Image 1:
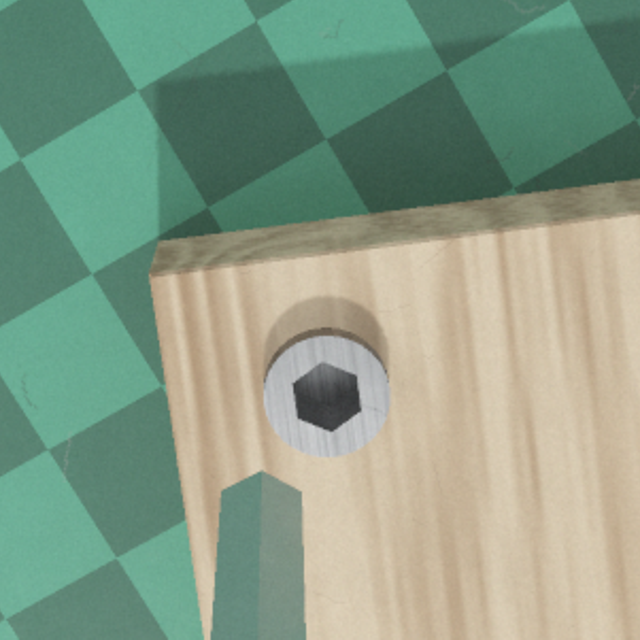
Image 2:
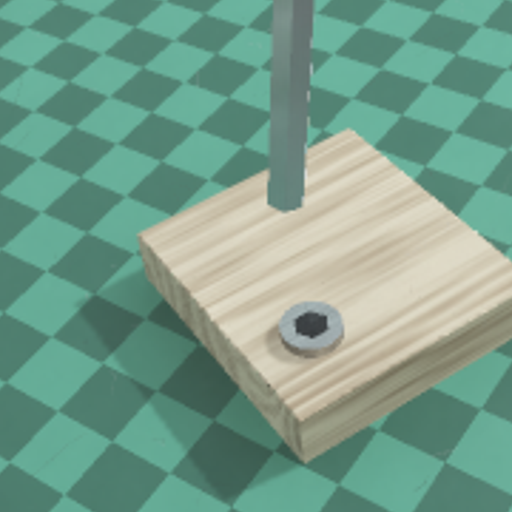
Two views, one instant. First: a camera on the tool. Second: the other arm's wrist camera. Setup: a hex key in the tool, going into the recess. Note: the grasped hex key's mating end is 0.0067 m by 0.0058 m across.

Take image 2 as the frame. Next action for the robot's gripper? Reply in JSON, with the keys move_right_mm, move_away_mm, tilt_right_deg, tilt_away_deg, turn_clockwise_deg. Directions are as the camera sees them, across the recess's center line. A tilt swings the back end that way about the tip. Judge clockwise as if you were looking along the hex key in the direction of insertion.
{"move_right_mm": 2.5, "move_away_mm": 7.6, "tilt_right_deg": -6, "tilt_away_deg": -2, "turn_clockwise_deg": -8}
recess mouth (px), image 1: (327, 397)
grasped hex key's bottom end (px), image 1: (261, 509)
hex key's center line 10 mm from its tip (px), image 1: (259, 586)
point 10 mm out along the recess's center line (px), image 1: (330, 433)
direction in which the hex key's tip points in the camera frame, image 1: [0.03, -0.28, 0.96]
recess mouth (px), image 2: (311, 324)
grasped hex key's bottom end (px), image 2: (285, 201)
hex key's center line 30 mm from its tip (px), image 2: (292, 43)
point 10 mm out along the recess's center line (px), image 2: (308, 288)
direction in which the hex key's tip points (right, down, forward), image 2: [0.00, 0.74, 0.68]
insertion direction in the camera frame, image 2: [0.11, 0.70, 0.70]
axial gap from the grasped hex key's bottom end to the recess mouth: 39.4 mm
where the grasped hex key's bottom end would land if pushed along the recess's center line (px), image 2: (301, 356)
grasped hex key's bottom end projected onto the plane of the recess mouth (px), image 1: (264, 344)
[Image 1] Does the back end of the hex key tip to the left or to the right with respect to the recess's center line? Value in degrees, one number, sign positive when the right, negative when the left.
-1
